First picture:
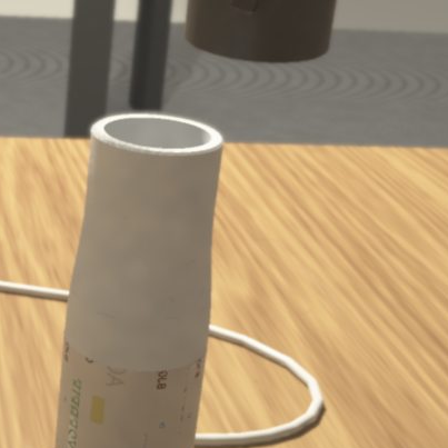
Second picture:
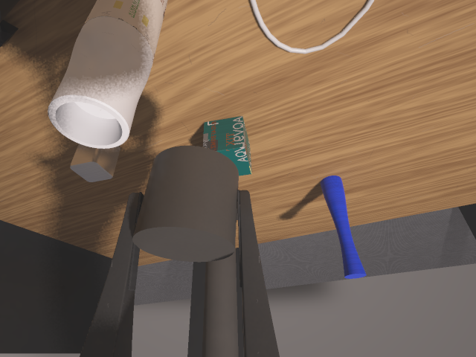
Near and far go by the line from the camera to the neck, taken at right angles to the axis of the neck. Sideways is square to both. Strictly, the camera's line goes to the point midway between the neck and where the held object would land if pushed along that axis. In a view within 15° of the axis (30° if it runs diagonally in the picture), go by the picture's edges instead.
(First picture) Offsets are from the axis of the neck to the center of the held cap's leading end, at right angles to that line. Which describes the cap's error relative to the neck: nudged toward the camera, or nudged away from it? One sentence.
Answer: It's nudged away from the camera.
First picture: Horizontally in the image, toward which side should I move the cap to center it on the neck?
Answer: The left.
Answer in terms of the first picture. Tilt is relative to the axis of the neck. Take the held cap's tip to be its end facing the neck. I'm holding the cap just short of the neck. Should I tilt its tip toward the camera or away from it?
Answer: Toward the camera.
